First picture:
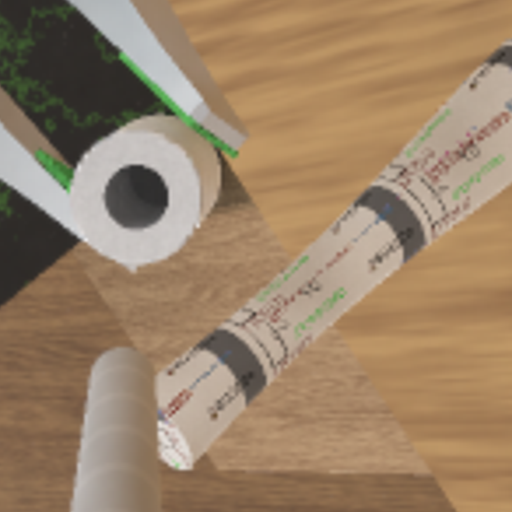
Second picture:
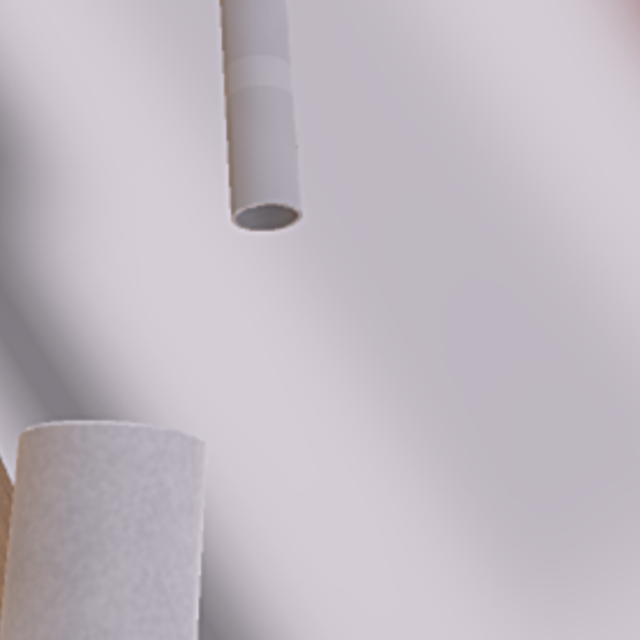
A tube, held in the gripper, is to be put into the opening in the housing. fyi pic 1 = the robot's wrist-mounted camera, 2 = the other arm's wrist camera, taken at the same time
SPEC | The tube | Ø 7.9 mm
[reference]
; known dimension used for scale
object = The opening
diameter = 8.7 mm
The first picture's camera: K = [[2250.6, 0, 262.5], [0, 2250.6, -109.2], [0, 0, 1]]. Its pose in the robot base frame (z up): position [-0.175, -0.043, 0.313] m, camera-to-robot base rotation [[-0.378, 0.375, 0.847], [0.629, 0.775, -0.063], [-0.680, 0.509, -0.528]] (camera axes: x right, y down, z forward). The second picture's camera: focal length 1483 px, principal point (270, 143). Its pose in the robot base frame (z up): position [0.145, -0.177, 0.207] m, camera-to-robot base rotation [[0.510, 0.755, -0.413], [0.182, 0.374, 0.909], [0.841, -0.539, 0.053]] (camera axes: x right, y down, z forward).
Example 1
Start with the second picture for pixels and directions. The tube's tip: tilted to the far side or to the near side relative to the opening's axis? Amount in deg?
near side, 4 deg
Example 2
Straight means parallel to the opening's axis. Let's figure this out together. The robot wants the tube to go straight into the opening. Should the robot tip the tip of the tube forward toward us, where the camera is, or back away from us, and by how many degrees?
Back away from us, 4 degrees.
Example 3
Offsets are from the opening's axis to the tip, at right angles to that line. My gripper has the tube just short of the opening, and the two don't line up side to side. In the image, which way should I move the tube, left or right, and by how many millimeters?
Left, 14.4 mm
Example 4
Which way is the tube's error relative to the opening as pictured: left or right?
Right
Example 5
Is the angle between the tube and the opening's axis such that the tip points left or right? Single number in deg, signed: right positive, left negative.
5
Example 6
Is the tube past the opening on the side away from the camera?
Yes
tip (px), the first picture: (123, 380)
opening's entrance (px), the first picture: (136, 197)
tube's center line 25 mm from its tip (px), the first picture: (121, 415)
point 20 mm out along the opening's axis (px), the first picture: (117, 213)
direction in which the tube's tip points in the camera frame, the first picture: [-0.05, 0.06, 1.00]
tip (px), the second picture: (266, 217)
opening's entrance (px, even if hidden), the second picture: (113, 438)
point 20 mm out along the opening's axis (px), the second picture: (129, 239)
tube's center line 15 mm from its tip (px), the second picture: (259, 97)
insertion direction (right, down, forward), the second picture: [-0.04, 0.93, -0.37]
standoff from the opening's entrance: 27.5 mm
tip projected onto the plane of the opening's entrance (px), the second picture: (256, 468)
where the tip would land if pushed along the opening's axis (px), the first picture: (148, 342)
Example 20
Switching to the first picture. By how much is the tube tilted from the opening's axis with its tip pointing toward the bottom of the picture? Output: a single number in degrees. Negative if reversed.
2
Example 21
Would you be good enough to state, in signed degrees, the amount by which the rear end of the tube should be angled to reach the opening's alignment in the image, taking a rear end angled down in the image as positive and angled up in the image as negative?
+2°
